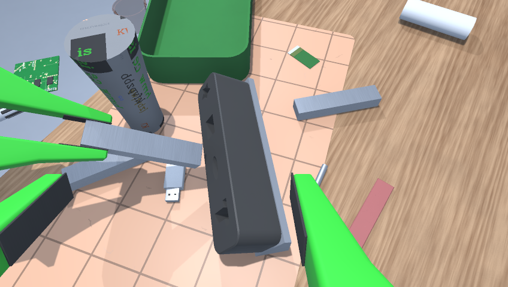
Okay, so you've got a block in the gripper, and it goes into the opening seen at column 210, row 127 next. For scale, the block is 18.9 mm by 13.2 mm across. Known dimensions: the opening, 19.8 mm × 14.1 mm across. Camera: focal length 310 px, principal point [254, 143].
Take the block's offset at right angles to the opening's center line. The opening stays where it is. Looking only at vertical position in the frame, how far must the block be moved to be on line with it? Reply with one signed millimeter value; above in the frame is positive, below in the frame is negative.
+27 mm
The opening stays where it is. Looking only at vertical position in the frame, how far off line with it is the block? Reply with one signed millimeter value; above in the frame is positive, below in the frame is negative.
-27 mm
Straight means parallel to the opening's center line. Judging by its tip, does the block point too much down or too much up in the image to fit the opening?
down
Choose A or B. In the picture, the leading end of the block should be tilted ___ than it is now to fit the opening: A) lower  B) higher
B
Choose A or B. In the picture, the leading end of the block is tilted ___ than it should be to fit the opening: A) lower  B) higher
A
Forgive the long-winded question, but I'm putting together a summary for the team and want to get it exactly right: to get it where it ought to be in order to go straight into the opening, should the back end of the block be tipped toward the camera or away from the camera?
Toward
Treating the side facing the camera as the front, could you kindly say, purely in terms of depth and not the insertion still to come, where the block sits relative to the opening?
In front of it
